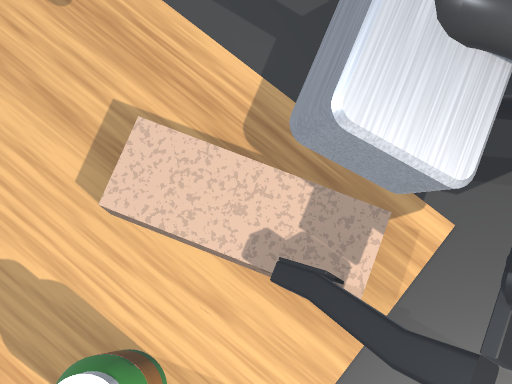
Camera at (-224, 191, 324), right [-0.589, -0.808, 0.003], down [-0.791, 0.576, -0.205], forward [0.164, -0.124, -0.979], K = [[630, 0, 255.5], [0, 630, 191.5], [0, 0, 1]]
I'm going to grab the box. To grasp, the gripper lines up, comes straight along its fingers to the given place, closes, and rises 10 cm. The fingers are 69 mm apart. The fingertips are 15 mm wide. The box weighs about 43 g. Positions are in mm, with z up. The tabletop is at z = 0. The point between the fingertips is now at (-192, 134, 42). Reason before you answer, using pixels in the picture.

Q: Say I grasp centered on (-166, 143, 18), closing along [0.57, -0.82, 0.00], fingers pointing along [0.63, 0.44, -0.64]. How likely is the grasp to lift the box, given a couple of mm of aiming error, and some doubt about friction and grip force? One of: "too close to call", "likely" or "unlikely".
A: Open fingertips: (241, 235) and (286, 107)
Their height above the table: 18 mm
Way in: a finger hits the box at (282, 253).
Answer: unlikely
